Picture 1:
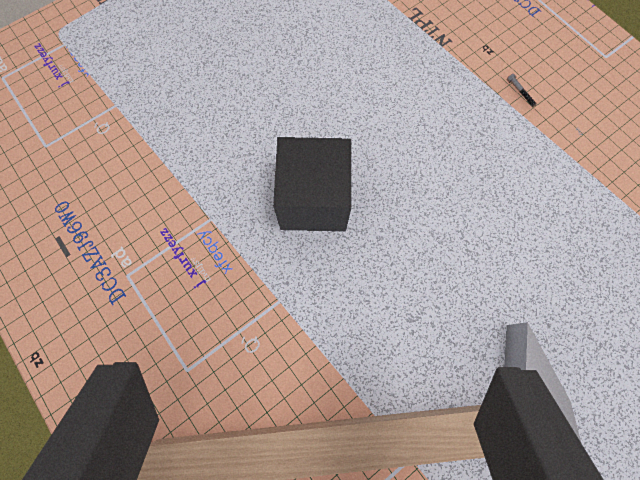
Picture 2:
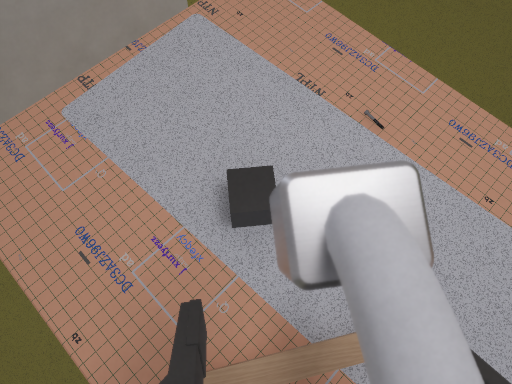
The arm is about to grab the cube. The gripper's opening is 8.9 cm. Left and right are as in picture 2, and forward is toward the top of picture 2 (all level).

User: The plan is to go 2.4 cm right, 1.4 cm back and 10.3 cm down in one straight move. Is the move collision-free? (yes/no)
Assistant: yes
